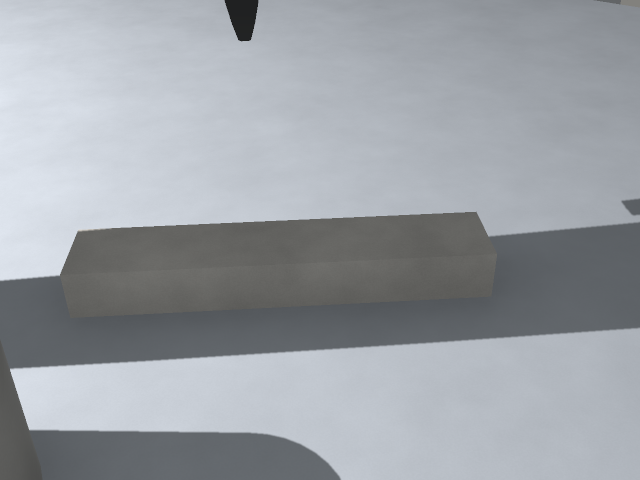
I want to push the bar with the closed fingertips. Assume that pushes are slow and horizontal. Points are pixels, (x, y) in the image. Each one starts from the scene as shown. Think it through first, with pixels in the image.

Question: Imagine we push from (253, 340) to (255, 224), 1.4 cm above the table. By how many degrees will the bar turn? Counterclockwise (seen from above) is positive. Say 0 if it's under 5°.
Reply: Center of mass: (281, 262)
Looking along the push, its line passes 1.5 cm left of the center of mass.
Pushing on the left turns it clockwise.
Answer: -33

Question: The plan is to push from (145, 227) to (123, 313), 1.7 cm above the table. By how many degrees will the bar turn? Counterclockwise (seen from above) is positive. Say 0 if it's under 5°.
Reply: Center of mass: (281, 262)
Looking along the push, its line passes 8.0 cm right of the center of mass.
Pushing on the right turns it counterclockwise.
Answer: 30

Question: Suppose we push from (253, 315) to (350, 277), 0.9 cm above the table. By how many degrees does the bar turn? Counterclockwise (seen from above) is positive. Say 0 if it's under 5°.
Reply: Center of mass: (281, 262)
Looking along the push, its line passes 2.8 cm right of the center of mass.
Pushing on the right turns it counterclockwise.
Answer: 8
